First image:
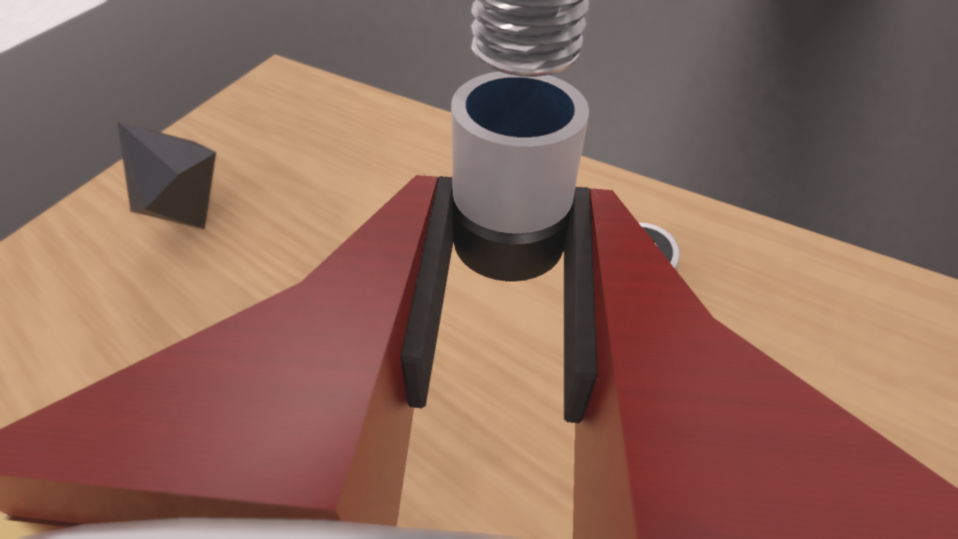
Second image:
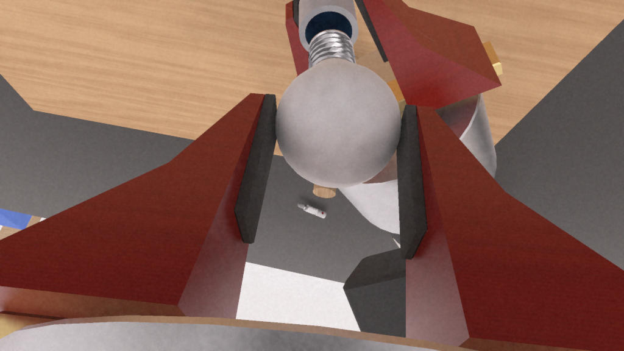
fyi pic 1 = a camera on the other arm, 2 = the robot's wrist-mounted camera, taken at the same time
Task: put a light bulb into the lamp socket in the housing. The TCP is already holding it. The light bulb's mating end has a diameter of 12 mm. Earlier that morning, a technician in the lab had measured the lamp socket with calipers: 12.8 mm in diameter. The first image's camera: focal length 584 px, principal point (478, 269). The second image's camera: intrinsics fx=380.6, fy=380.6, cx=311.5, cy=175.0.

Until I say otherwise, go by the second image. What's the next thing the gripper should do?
It's lined up and straight, so guide it straight in.
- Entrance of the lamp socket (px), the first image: (520, 105)
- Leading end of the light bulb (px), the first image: (525, 50)
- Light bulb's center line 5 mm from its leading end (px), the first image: (529, 3)
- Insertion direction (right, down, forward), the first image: [-0.02, 0.67, 0.74]
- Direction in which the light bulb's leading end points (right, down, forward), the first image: [-0.02, 0.67, 0.74]
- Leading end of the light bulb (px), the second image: (330, 48)
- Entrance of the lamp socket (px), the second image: (328, 33)
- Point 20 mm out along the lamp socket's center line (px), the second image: (332, 82)
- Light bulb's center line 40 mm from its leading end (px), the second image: (341, 171)
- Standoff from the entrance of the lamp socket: 6.8 mm
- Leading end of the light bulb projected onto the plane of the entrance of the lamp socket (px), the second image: (329, 33)
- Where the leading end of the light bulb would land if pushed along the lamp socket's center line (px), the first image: (521, 105)
